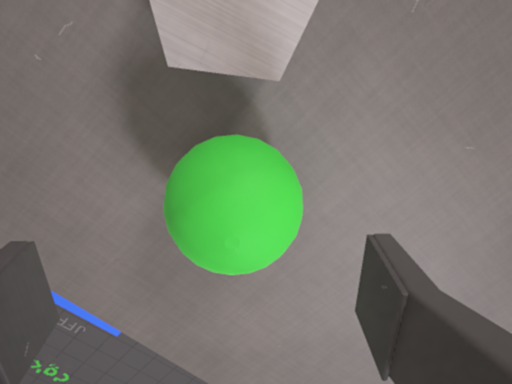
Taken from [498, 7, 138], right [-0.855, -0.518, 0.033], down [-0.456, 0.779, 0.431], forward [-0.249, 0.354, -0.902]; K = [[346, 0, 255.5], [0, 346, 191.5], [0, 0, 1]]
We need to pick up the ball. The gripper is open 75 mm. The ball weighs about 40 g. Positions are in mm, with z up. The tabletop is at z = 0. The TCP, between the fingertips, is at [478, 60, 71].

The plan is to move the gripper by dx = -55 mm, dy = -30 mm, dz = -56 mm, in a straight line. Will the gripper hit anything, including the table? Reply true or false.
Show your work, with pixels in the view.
Path of the gripper's tip: [206, 278] to [378, 186]
Height above the table: 71 mm to 15 mm
After 39 mm, a finger hits the ball at [186, 232].
Answer: true
